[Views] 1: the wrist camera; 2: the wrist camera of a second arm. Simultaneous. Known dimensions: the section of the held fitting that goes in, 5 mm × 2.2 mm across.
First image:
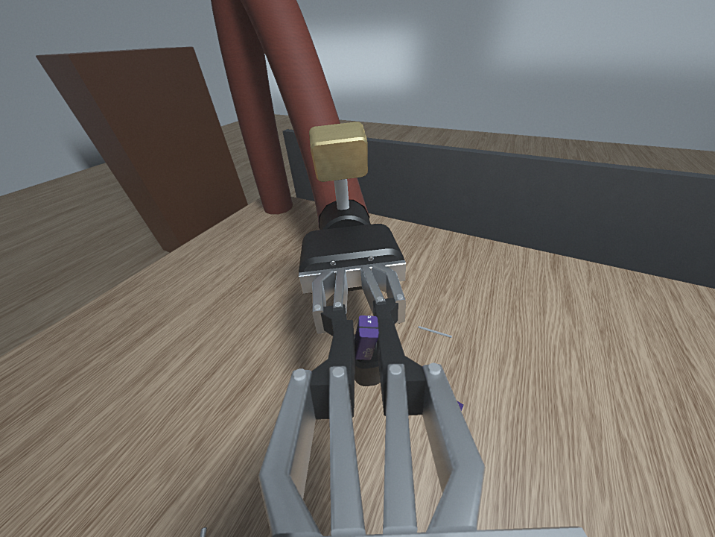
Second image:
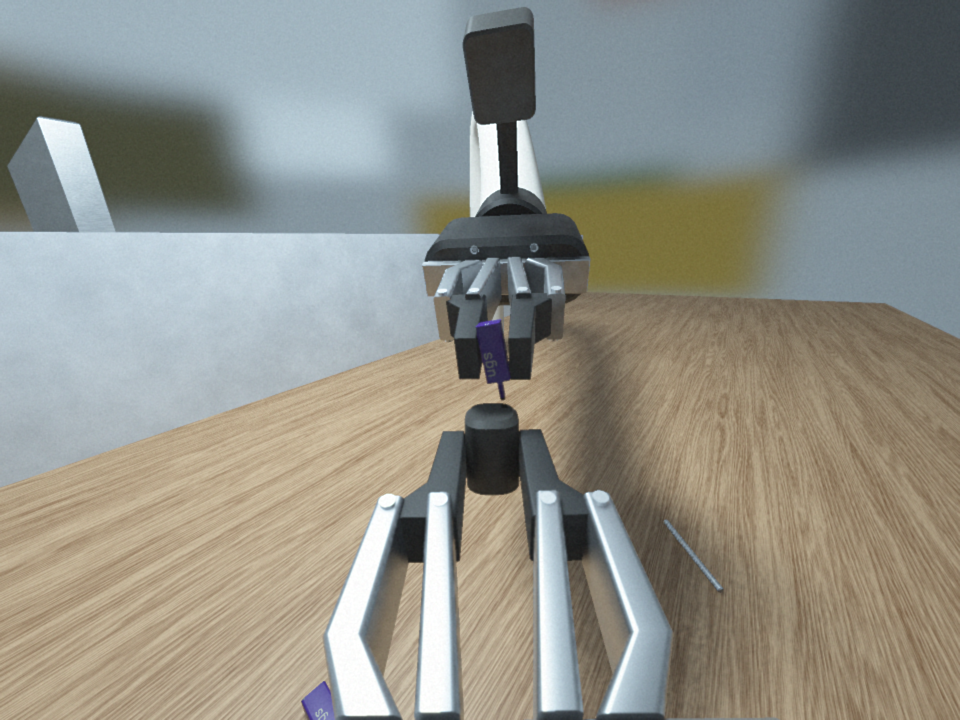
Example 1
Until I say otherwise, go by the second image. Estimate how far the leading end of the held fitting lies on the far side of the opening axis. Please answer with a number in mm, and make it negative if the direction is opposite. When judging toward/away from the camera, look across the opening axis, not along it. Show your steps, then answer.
The second image: leading end at (503,398), opening at (504,406)
The first image: leading end at (360,356), opening at (359,356)
Let g be the gap along the axis, d the offset away from the second image's camera, and s the offset to the right in the second image
s ≈ -0.5 mm
In the second image it looks 3.0 mm out along the axis: 0.94 g + 0.34 d = 3.0
In the first image it looks 0.1 mm out along the axis: 0.43 g - 0.9 d - 0.01 s = 0.1
Solving: g = 2.8 mm, d = 1.2 mm
So: 1.2

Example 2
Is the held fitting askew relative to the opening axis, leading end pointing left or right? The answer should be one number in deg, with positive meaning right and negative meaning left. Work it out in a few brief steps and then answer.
Leading end at (503,398)
30 mm back along its center line: (489,327)
If it were straight, that would be at (502,325)
The difference has a component of 12.7 px left
At about 2.55 px/mm, that's 12.7 / 2.55 = 5.0 mm
Its tail end leans asin(5.0 / 30) = 10° that way, so its leading end points right
So: 10
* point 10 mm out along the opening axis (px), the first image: (358,348)
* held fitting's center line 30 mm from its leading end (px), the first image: (368,328)
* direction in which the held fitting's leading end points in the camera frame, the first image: [-0.13, 0.69, 0.71]
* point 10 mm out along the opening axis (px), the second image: (504,382)
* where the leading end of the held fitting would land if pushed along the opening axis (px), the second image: (503,405)
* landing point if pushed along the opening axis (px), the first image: (360,358)
